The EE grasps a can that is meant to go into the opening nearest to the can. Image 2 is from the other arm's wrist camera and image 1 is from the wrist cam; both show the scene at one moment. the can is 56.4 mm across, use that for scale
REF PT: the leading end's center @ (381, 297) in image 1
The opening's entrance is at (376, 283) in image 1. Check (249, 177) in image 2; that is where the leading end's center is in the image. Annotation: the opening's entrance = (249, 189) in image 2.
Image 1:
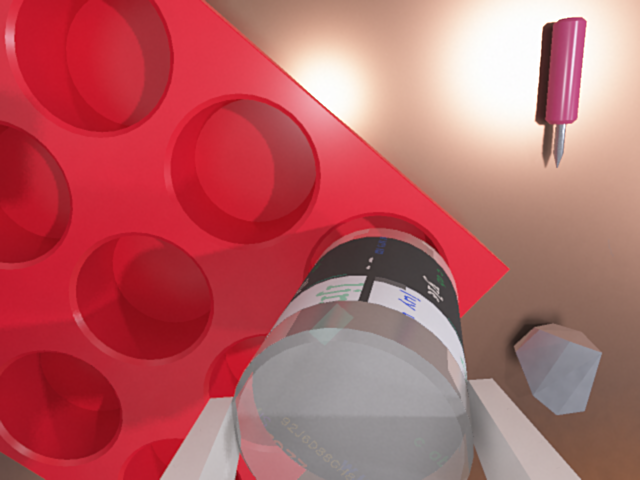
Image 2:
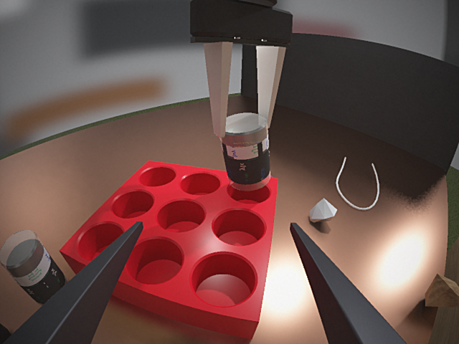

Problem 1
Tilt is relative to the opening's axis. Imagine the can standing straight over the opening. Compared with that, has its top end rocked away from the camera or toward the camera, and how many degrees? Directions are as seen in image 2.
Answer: Toward the camera, 8 degrees.
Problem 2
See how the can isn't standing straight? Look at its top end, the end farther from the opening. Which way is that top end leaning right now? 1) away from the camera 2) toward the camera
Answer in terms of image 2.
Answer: 2
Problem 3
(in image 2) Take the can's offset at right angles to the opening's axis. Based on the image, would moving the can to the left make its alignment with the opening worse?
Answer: Yes
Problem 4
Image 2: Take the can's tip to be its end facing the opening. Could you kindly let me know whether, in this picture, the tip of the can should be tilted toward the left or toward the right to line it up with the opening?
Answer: The tip should be tilted toward the left.
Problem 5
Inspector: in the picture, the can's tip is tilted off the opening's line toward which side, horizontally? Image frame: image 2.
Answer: Right
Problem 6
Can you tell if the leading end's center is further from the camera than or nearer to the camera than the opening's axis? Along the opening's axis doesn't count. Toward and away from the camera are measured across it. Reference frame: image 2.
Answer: further
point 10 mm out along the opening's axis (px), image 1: (378, 293)
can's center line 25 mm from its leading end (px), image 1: (373, 327)
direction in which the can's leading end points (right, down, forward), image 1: [0.22, -0.30, 0.93]
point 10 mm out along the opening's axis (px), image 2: (249, 183)
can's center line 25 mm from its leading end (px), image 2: (247, 162)
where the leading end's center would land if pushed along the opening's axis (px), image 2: (248, 189)
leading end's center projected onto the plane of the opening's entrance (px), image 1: (376, 279)
